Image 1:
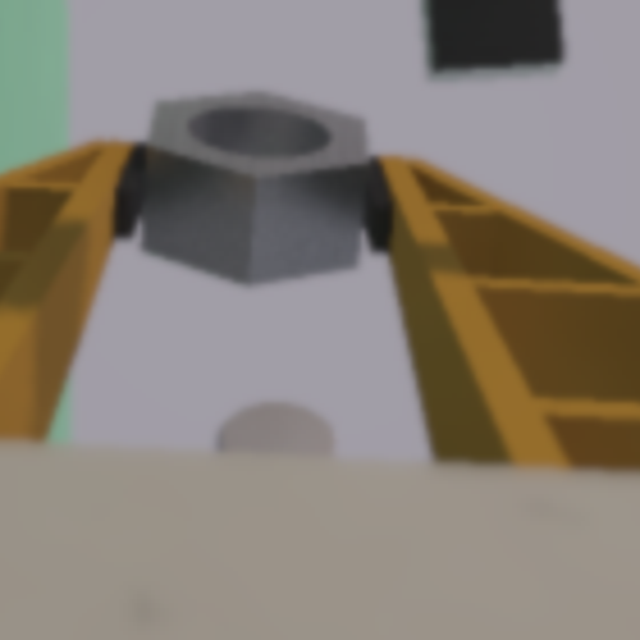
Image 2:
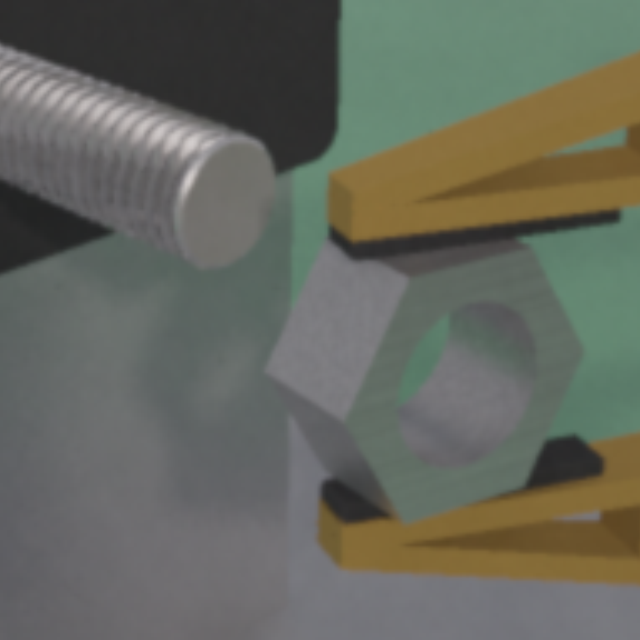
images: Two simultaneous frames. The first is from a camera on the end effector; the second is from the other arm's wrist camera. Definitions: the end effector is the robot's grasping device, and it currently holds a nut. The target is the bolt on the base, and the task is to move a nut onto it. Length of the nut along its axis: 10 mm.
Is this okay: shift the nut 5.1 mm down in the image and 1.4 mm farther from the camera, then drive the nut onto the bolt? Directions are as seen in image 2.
Not yet. That move goes the wrong way. Swing the nut's rear end 4.2° up in the image and 10.5° farther from the camera, pivoting on its leading end. Move the nut 5.1 mm up in the image and 1.4 mm farther from the camera. Then guide it straight on.
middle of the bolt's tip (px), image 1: (278,439)
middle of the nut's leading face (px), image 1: (250,236)
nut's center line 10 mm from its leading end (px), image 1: (259,133)
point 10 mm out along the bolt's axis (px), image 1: (283,357)
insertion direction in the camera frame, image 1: [-0.06, 0.84, 0.54]
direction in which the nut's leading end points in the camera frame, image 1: [-0.09, 0.93, 0.37]
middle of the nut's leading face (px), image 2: (383,336)
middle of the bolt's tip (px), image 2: (229,203)
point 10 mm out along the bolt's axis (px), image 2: (316,238)
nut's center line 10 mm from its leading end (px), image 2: (466,384)
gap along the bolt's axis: 20.7 mm
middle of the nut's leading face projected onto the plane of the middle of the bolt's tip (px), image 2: (195,255)
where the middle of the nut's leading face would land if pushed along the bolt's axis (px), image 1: (241,411)
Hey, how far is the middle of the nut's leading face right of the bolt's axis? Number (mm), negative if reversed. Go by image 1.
-3.7
